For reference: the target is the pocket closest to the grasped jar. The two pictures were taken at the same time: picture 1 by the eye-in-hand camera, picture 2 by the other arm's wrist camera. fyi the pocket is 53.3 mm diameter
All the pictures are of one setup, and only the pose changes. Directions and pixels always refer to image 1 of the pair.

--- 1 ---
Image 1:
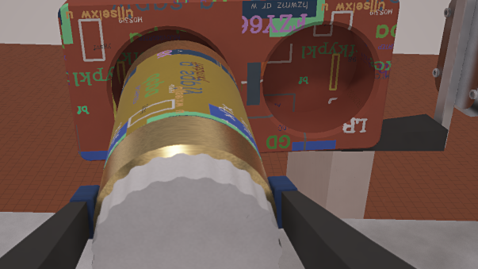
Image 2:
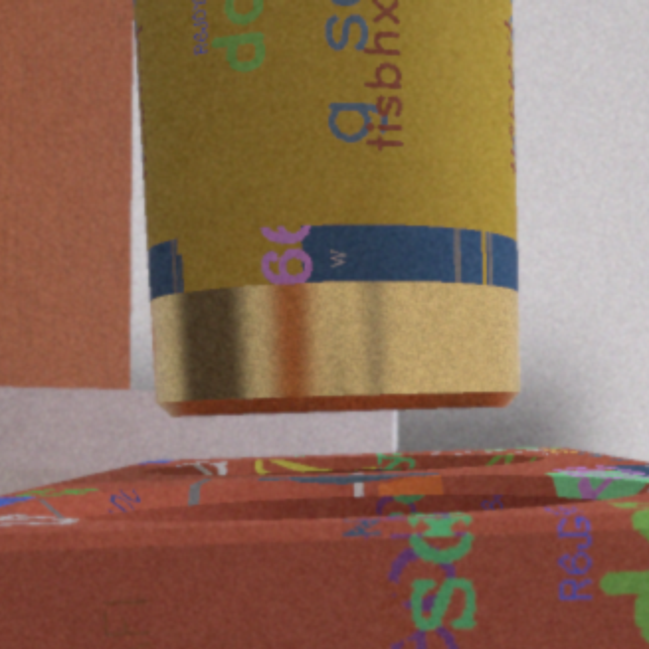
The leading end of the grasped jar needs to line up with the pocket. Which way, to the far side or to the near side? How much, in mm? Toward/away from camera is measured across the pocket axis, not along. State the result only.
near side, 0.4 mm
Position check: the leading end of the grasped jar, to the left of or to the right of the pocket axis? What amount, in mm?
right, 4.5 mm
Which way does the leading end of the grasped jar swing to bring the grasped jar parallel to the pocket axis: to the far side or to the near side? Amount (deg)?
0.0 degrees
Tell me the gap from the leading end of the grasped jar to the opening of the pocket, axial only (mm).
7.4 mm

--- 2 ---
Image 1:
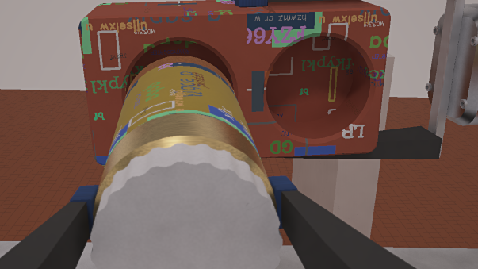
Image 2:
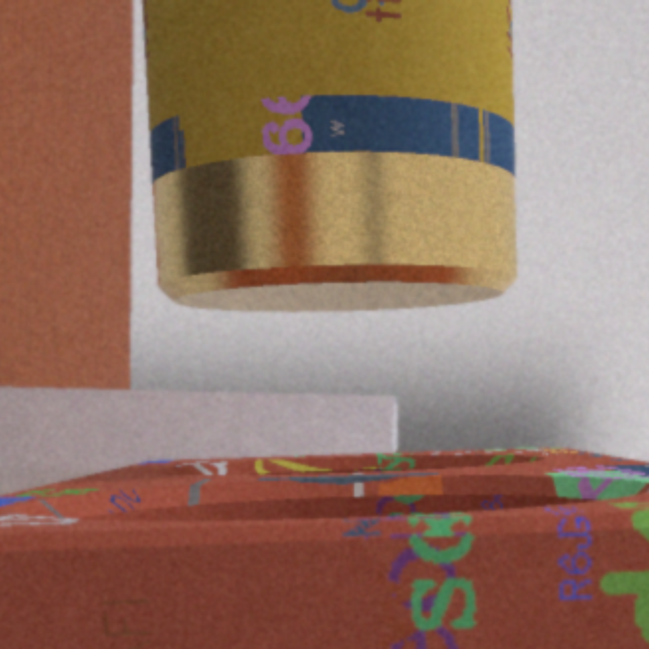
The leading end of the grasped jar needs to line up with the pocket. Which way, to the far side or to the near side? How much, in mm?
0.0 mm
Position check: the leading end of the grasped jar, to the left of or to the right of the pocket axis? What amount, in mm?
0.0 mm
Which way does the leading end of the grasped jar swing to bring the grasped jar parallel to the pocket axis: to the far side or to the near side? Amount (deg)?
0.0 degrees
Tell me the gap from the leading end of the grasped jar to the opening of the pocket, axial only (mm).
23.4 mm

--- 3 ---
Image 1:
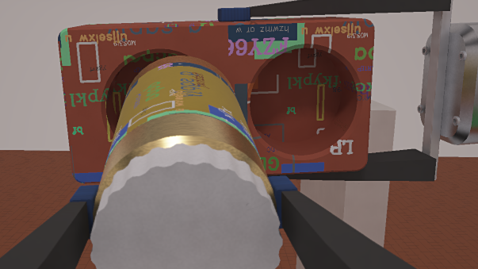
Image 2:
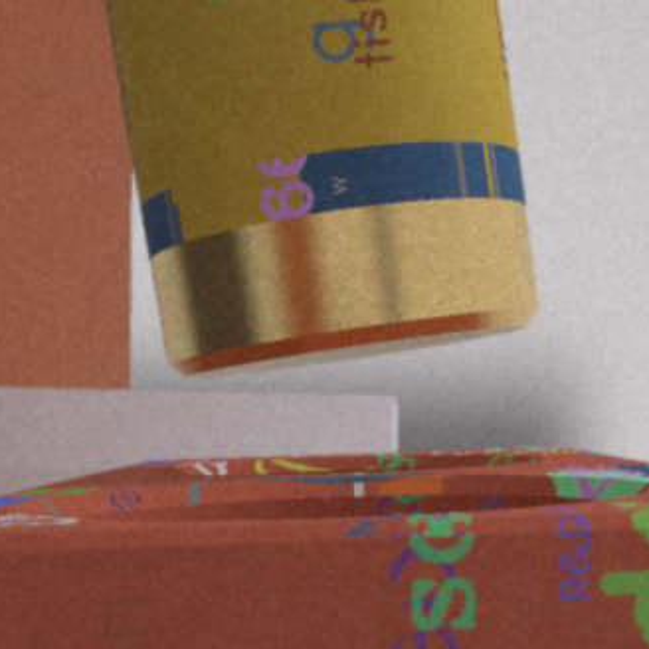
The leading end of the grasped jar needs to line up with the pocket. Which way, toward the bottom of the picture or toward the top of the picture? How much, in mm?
down, 2.4 mm
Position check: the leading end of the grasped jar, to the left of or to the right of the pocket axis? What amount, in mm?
right, 9.4 mm
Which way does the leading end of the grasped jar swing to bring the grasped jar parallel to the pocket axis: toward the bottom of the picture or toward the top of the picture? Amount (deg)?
down, 6.8 degrees
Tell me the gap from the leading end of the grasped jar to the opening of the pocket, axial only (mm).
15.3 mm

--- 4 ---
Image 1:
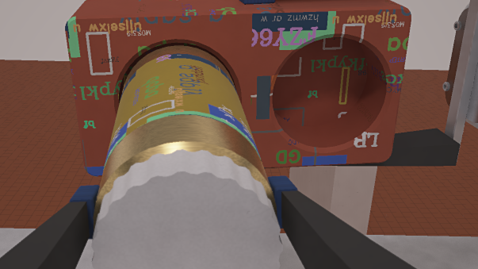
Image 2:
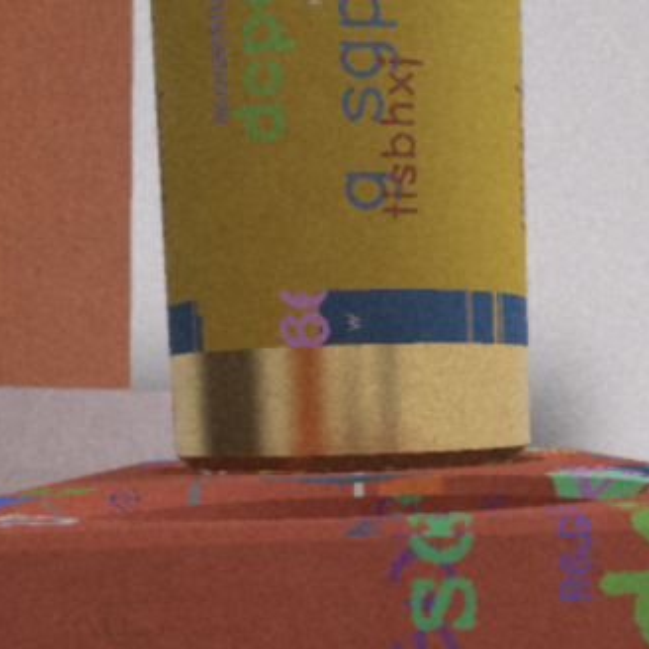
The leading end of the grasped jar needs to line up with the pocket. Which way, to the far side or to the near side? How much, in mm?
far side, 1.2 mm
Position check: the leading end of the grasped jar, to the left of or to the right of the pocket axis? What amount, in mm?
right, 0.5 mm
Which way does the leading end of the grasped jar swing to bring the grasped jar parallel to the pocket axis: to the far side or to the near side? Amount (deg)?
0.0 degrees
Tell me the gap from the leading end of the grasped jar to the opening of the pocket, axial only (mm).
0.3 mm

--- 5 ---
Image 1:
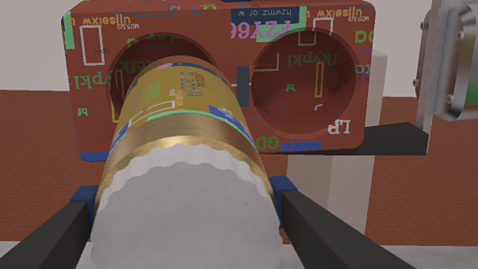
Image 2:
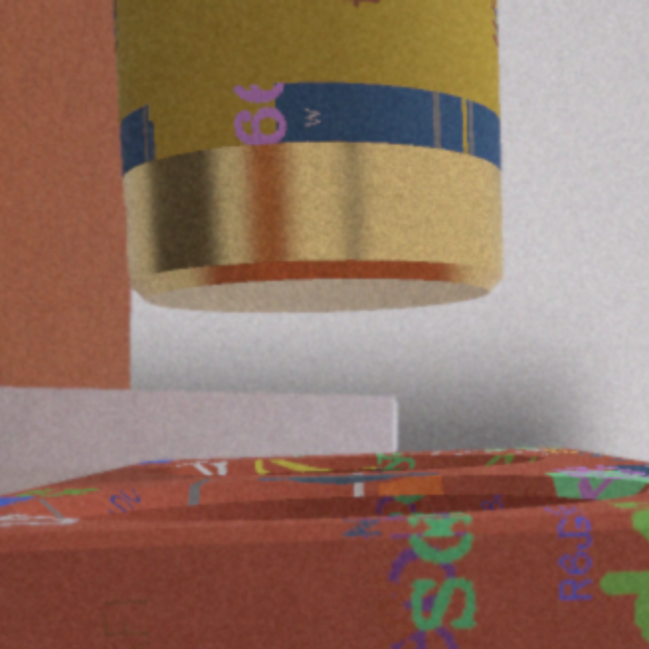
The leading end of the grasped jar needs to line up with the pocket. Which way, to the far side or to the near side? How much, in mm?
near side, 2.6 mm
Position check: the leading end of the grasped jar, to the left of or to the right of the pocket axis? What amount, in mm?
right, 7.4 mm
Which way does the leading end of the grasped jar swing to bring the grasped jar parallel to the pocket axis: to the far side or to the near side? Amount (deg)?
0.0 degrees
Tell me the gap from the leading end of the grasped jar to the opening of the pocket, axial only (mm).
22.9 mm
